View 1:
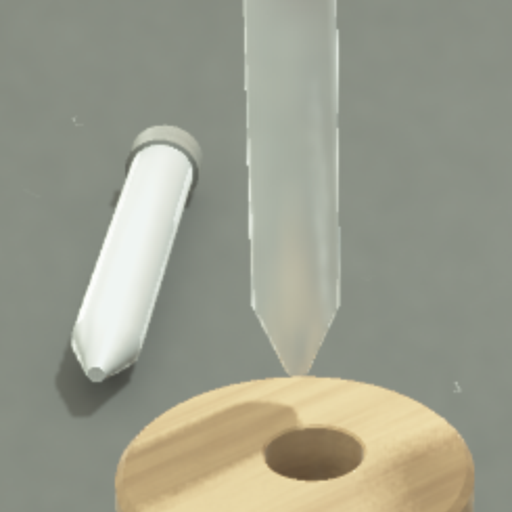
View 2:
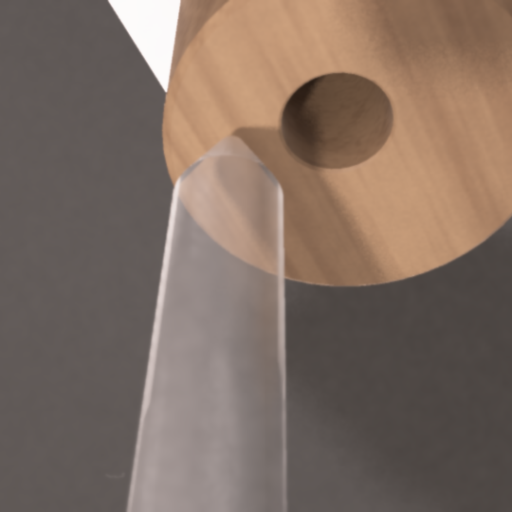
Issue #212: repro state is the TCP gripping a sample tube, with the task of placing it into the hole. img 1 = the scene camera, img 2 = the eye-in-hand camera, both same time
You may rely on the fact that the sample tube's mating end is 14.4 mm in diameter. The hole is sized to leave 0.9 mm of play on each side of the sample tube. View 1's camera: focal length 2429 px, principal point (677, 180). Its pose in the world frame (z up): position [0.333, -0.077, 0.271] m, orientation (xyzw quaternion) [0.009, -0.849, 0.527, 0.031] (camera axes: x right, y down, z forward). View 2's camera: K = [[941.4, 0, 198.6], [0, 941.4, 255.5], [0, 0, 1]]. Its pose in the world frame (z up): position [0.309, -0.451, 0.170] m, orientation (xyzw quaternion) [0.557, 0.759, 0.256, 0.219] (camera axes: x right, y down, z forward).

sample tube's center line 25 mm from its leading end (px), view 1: (294, 238)
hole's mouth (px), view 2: (337, 124)
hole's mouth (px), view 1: (314, 452)
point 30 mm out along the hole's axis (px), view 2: (353, 254)
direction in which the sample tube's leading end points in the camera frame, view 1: [-0.05, 0.90, 0.43]
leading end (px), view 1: (297, 371)
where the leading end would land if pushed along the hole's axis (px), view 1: (297, 404)
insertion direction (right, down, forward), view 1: [-0.06, 0.89, 0.44]
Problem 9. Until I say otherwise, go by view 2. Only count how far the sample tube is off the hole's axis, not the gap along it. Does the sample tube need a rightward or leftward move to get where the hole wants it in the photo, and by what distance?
Rightward, 15 mm
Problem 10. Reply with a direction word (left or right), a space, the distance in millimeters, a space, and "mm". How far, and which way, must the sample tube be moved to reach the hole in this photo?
right 15 mm
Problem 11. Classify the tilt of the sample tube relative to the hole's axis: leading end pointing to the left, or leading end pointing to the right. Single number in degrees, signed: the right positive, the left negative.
1
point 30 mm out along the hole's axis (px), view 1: (313, 292)
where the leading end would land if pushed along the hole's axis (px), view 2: (232, 122)
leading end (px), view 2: (231, 146)
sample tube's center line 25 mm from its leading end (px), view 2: (224, 260)
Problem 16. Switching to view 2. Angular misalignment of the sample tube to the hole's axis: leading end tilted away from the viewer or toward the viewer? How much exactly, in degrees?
0 deg
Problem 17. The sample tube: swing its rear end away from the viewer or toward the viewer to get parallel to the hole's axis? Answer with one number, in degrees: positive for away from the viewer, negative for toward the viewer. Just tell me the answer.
0
